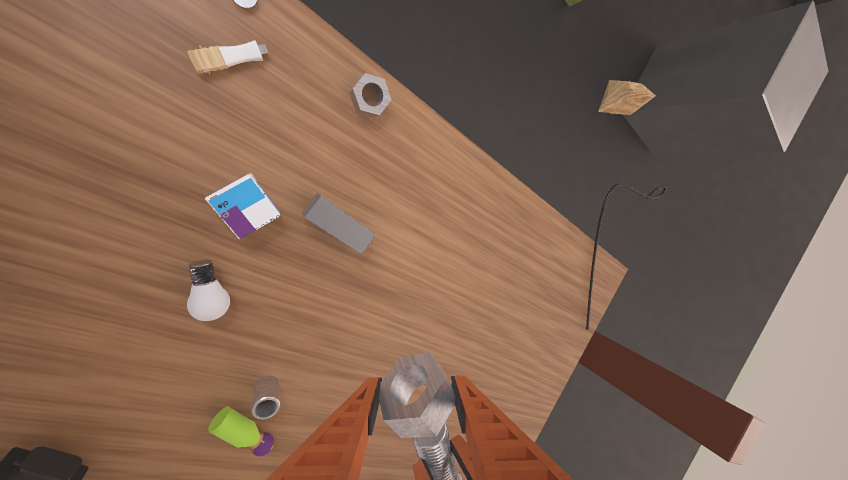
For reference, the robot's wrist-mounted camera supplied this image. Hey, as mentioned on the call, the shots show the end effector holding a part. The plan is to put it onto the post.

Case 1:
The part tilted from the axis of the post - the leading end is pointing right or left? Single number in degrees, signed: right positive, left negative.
16
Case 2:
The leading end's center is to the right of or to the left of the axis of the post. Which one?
Right
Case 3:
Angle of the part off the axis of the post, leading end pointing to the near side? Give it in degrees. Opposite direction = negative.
5
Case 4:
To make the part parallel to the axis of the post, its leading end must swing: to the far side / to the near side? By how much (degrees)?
5° to the far side
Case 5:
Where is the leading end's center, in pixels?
(424, 403)
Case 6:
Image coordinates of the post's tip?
(428, 428)
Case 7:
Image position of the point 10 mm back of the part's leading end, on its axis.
(413, 389)
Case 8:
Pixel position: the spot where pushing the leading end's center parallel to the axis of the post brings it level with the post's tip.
(430, 425)
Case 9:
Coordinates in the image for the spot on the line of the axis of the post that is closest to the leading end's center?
(421, 405)
